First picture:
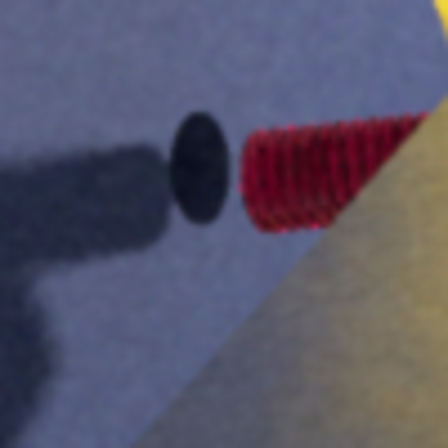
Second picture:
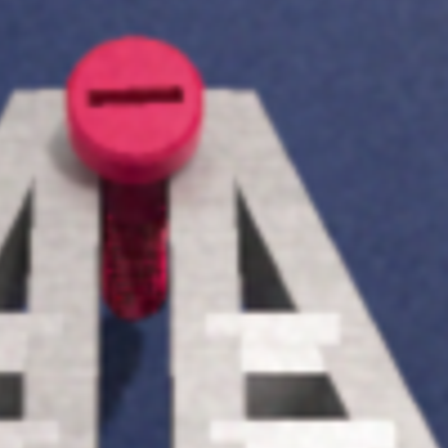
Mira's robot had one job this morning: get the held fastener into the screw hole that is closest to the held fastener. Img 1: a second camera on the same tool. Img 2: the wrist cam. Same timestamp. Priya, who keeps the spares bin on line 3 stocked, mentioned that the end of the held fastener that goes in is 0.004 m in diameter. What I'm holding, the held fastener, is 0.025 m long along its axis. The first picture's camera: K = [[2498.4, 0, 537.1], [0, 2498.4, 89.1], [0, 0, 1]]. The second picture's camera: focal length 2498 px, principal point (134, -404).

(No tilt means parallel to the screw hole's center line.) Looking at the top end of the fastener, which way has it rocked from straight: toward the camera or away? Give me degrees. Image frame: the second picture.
Away from the camera, 8°
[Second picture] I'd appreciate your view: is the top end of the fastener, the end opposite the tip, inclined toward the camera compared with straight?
No
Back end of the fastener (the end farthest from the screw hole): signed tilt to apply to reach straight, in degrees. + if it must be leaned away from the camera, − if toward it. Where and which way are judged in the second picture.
-8°
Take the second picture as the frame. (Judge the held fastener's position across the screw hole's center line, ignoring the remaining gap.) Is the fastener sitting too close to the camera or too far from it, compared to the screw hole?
Too close
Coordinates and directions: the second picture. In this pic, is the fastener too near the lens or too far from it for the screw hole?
Too near
